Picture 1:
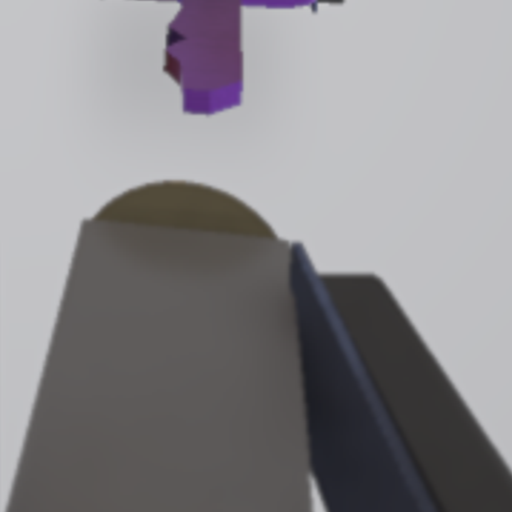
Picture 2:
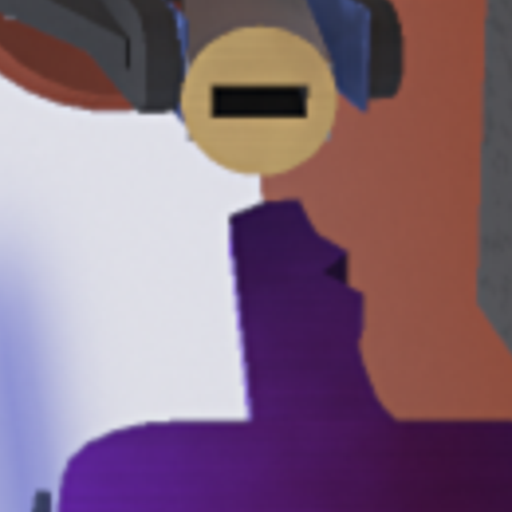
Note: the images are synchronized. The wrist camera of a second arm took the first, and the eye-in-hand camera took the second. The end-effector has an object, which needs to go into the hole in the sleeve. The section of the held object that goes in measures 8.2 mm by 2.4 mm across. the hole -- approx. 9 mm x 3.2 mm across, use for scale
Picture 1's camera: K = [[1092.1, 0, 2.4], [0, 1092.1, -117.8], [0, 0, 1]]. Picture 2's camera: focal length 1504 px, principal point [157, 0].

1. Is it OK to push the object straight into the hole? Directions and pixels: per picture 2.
Yes. It's lined up and straight, so guide it straight in.
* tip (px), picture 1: [196, 102]
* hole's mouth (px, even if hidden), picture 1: [181, 280]
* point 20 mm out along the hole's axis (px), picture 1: [192, 146]
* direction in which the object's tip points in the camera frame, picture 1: [-0.20, 0.21, -0.96]
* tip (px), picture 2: [283, 215]
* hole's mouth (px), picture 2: [258, 101]
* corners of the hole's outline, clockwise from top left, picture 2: [209, 85], [308, 84], [307, 118], [209, 118]
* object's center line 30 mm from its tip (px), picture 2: [326, 417]
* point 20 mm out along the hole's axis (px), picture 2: [274, 173]
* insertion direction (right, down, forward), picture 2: [0.01, -0.22, 0.98]
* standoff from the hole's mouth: 29.2 mm
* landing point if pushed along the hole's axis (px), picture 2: [258, 101]
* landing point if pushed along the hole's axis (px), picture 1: [181, 280]
